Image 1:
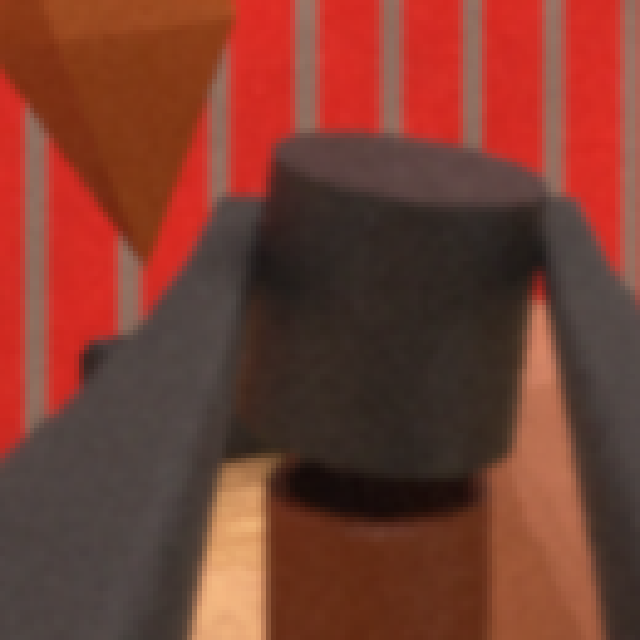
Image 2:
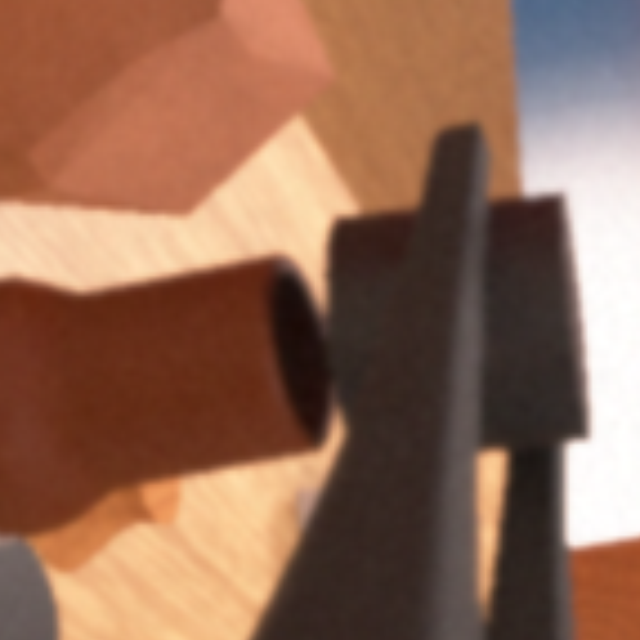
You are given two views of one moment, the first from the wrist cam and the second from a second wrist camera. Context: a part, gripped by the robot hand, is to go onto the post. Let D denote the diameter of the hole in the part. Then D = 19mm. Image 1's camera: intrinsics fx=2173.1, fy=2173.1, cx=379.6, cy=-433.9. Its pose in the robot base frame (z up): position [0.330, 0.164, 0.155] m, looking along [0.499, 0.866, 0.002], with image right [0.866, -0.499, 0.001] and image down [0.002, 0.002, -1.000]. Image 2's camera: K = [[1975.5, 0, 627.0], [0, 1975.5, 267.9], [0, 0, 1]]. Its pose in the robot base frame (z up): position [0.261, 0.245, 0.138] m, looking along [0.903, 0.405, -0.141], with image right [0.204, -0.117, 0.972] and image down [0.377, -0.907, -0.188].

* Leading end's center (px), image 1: (375, 424)
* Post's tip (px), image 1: (378, 479)
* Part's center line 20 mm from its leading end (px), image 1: (409, 171)
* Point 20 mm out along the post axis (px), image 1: (378, 227)
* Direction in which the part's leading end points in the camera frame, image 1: [-0.13, 0.99, -0.05]
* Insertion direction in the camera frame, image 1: [0.00, 1.00, 0.00]
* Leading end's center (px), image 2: (349, 340)
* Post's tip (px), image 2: (302, 351)
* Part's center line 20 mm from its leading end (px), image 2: (573, 316)
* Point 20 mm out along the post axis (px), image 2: (519, 310)
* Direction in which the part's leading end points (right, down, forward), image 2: [-0.99, 0.11, 0.03]
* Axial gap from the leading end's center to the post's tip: 4.4 mm
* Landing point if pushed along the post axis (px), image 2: (302, 349)
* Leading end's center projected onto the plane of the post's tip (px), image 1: (375, 479)
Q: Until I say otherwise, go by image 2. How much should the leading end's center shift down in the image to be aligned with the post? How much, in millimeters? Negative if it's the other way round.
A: 0.2
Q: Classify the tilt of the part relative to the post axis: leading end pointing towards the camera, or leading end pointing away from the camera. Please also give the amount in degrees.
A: Towards, 7°
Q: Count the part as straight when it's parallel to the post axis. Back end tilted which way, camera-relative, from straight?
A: Away from the camera.
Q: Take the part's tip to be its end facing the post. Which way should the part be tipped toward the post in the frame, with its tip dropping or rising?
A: dropping
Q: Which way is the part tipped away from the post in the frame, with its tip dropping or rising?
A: rising
